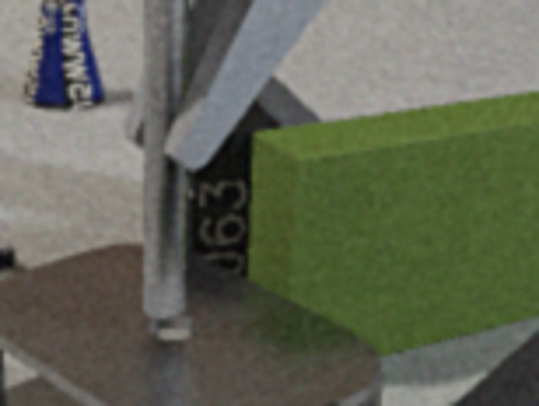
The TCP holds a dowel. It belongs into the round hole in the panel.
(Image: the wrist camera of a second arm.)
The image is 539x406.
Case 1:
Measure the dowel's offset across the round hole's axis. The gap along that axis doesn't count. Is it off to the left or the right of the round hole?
left

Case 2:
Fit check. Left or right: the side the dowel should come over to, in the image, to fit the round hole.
Right

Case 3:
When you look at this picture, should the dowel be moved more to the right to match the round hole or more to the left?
right
